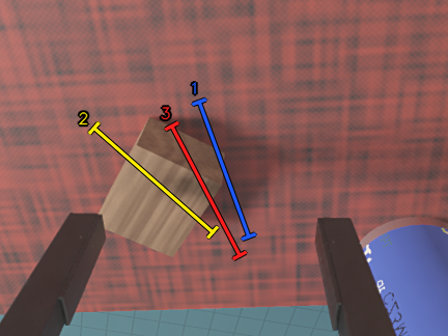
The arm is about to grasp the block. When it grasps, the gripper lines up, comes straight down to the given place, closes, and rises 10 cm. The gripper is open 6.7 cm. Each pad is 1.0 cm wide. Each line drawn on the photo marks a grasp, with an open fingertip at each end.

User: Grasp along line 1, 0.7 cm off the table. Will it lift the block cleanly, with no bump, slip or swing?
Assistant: No
